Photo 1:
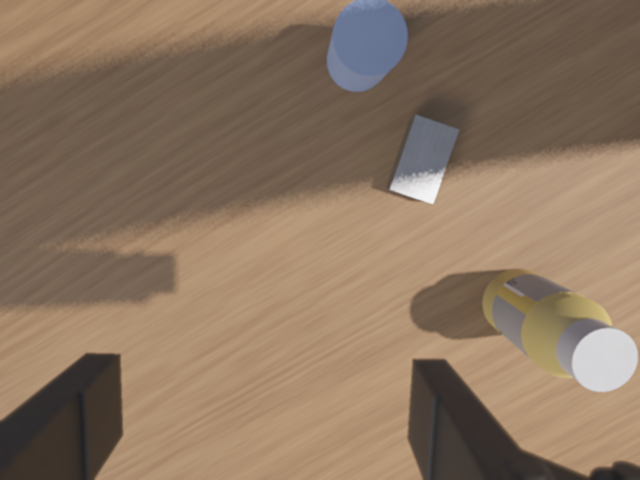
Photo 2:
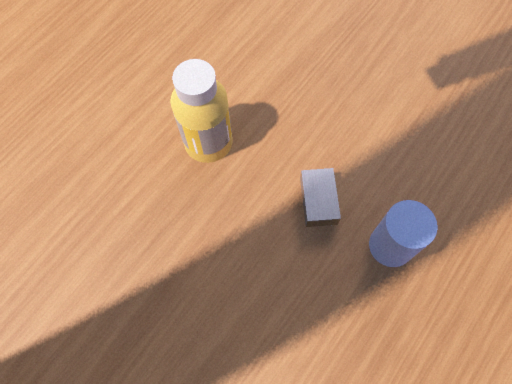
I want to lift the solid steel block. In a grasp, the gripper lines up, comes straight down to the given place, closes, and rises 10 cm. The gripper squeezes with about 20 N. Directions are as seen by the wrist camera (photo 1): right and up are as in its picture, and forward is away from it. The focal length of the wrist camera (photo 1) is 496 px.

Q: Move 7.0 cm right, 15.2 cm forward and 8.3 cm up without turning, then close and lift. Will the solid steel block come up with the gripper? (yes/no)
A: yes

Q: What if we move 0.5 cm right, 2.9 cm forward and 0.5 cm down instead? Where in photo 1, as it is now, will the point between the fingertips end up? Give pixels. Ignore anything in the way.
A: (295, 382)

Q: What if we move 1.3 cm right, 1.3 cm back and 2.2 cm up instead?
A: (321, 313)

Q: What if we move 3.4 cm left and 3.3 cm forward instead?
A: (170, 363)

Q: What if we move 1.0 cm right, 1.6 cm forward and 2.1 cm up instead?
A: (309, 303)
